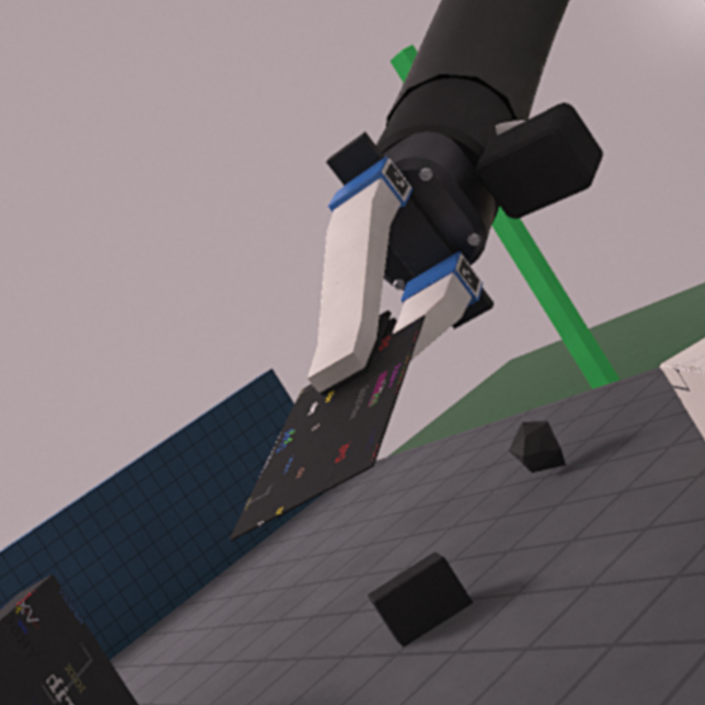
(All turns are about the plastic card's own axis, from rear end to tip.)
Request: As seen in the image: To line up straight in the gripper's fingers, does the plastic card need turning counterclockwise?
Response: No
